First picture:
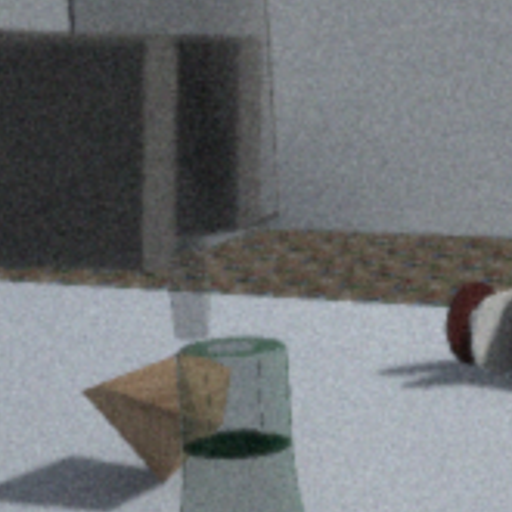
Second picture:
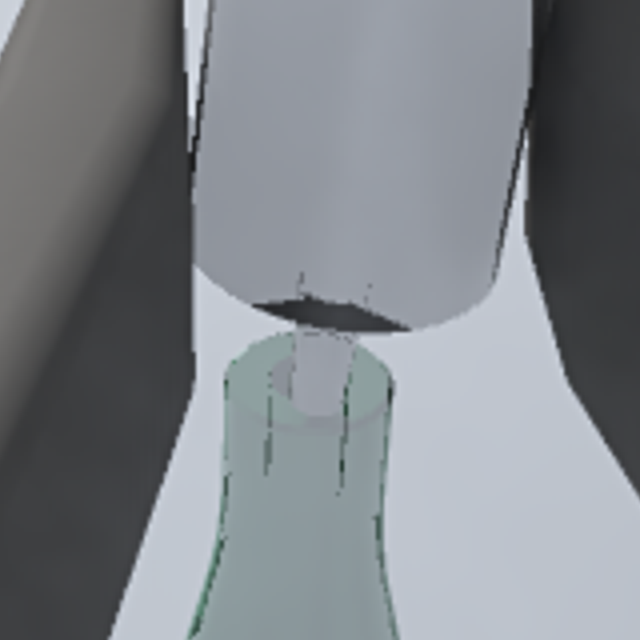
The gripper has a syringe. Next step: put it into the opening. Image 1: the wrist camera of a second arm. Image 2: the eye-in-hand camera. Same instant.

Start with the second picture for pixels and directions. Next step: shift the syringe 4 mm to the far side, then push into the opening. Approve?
No. Swing the syringe's upper end 4 degrees left, pivoting on its bottom. Then make that move, and slide it straight in.
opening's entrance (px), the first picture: (231, 346)
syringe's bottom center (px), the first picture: (192, 335)
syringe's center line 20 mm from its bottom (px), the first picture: (177, 131)
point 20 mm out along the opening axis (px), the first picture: (218, 140)
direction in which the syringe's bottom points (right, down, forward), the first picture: [0.06, 0.98, 0.19]
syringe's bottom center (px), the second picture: (315, 399)
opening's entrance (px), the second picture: (309, 378)
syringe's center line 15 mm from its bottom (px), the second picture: (348, 194)
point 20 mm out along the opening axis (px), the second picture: (325, 106)
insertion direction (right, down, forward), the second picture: [-0.02, 0.84, 0.54]
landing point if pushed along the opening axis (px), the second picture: (314, 415)
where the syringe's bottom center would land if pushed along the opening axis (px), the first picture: (193, 347)
